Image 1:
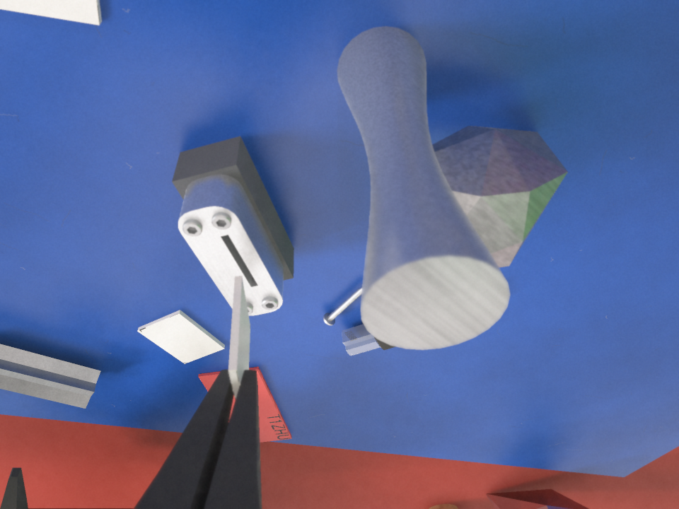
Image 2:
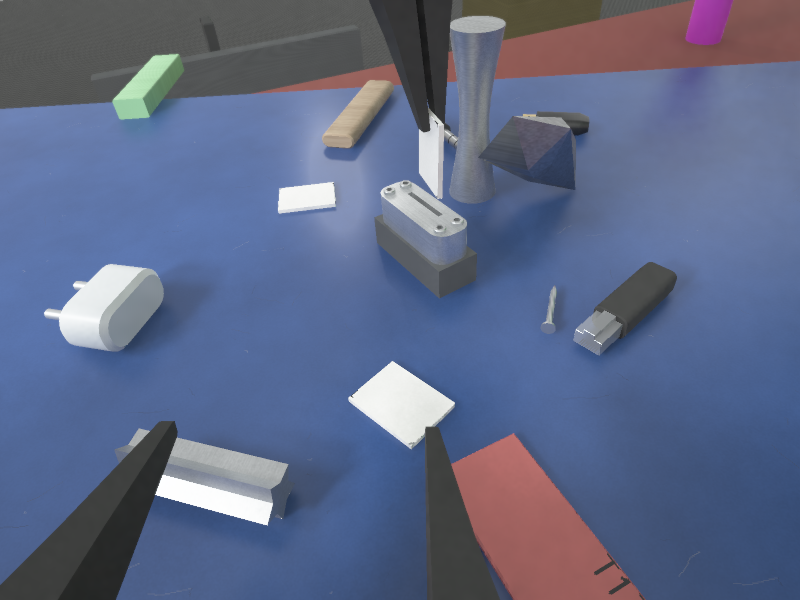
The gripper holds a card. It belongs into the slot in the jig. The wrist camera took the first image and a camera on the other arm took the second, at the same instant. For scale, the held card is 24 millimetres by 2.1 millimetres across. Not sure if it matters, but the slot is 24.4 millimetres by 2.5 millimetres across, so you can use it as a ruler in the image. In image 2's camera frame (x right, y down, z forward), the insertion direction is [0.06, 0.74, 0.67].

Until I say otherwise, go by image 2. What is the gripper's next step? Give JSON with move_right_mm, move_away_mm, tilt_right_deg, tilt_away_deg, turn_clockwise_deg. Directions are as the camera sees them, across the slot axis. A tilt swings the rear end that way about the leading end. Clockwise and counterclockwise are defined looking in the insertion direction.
{"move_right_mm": -2.8, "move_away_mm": 4.5, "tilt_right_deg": -2, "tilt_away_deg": -1, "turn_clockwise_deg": -16}
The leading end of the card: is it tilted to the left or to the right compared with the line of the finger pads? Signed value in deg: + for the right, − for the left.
-6
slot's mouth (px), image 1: (240, 262)
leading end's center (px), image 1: (243, 302)
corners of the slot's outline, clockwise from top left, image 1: (220, 236), (228, 234), (258, 285), (251, 287)
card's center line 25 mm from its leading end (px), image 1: (239, 372)
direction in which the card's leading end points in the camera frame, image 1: [-0.08, -0.70, 0.70]
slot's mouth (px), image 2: (424, 203)
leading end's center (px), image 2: (430, 185)
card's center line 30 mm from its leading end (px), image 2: (430, 117)
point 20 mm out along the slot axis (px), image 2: (423, 163)
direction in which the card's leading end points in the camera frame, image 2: [0.03, 0.76, 0.65]
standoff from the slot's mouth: 12 mm
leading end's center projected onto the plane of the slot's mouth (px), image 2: (430, 208)
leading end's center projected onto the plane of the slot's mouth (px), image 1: (245, 273)
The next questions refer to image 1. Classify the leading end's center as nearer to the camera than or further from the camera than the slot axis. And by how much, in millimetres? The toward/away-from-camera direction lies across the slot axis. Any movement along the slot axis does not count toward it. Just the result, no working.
further, 5 mm
